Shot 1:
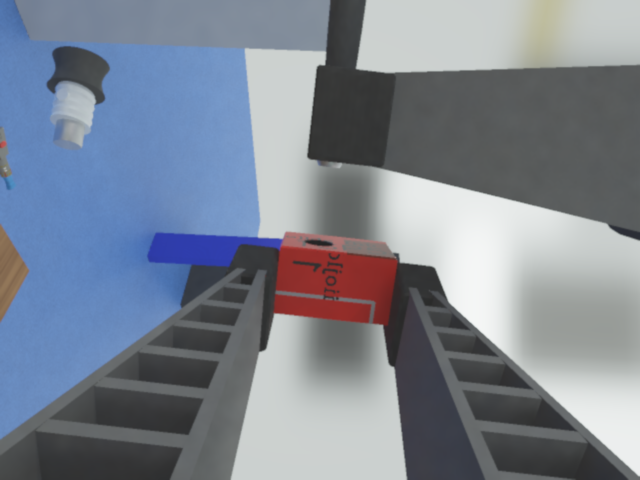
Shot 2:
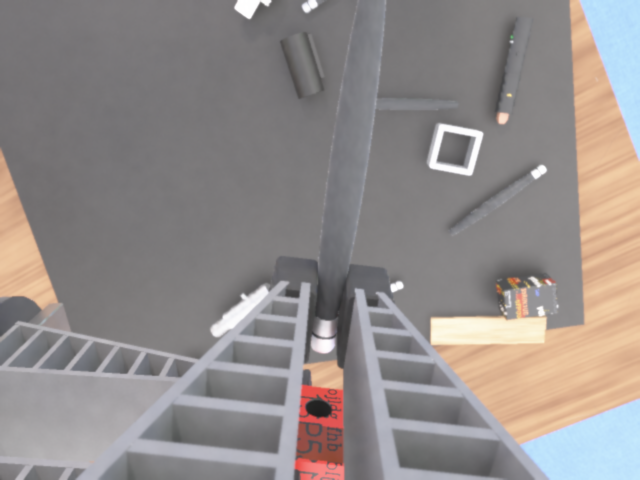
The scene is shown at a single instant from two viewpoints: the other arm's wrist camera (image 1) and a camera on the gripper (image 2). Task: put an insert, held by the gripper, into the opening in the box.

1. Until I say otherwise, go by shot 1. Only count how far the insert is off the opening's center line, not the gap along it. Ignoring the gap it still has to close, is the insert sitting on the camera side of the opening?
Yes

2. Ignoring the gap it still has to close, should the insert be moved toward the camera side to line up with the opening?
No
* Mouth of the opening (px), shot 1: x=318, y=242
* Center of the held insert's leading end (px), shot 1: x=329, y=166
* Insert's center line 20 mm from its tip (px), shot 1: x=339, y=75
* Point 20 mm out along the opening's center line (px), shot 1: x=328, y=158
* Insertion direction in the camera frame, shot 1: [-0.11, 0.97, 0.21]
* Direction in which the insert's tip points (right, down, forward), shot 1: [-0.11, 0.97, 0.20]
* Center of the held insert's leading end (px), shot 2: x=321, y=346
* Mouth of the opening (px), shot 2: x=318, y=407
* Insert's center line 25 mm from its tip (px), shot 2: x=335, y=250
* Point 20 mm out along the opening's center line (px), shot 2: x=328, y=340
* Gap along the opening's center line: 18 mm
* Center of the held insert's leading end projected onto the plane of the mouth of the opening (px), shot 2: x=313, y=407
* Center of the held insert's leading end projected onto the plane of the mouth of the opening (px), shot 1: x=320, y=244
